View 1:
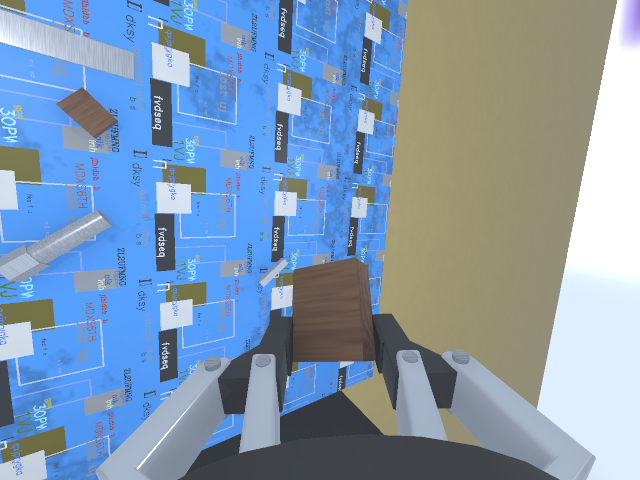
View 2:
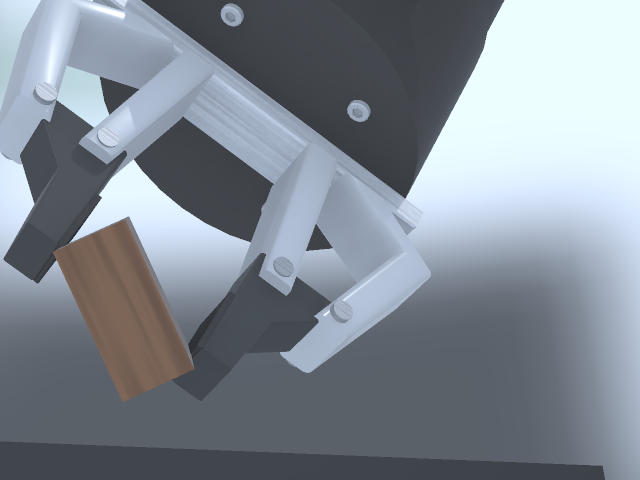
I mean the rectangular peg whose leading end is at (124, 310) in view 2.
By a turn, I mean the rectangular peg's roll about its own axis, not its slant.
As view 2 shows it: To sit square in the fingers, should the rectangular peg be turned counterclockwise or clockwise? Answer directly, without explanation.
counterclockwise
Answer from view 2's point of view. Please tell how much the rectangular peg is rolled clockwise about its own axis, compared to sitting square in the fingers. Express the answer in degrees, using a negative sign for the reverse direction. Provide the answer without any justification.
29
